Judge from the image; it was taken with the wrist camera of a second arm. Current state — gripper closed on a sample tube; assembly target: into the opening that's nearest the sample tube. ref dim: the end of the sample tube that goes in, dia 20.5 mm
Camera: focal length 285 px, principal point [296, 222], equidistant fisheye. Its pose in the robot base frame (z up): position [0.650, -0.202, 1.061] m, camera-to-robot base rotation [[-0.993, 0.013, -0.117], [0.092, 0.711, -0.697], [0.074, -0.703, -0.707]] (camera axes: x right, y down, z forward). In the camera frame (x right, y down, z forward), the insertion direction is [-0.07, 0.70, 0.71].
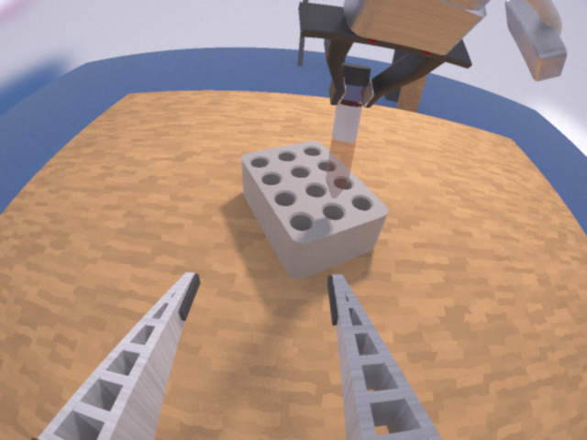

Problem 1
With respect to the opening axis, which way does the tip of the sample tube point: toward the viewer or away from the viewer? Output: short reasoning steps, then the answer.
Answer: If it were straight, the sample tube would be seen about 51° from end-on
It's seen about 57° from end-on
Its top leans 57 - 51 = 6° away from the viewer, so its tip points toward the viewer
Answer: toward
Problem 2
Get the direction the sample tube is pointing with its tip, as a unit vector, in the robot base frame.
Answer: [0.01, 0.11, -0.99]
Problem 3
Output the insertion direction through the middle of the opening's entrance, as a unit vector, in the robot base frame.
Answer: [0.00, 0.00, -1.00]
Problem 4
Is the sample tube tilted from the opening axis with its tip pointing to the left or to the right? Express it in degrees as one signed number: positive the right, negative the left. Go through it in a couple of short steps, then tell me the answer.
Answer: Tip at [334, 196]
50 mm back along its center line: [342, 148]
If it were straight, that would be at [343, 151]
The difference has a component of 1.6 px to the left
At about 1.2 px/mm, that's 1.6 / 1.2 = 1.3 mm
Its top leans asin(1.3 / 50) = 1° that way, so its tip points to the right
Answer: 1
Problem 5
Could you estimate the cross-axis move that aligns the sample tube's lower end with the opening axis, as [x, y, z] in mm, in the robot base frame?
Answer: [-2.5, 0.7, 0.0]
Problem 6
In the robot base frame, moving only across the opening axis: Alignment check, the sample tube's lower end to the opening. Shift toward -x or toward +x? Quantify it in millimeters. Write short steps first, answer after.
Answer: Move to the right ≈ 2.6 mm, along [-0.95, 0.32, 0.00]
Move away from the viewer ≈ 0.1 mm, along [-0.32, -0.95, 0.00]
x: 2.6 × -0.95 + 0.1 × -0.32 = -2.5 mm
Answer: -x, 2.5 mm
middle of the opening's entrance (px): [333, 211]
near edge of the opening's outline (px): [332, 218]
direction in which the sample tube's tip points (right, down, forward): [-0.07, 0.78, 0.63]
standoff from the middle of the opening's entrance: 17.6 mm
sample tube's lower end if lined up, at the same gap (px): [336, 197]
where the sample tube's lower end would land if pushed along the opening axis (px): [331, 210]
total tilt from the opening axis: 6 degrees
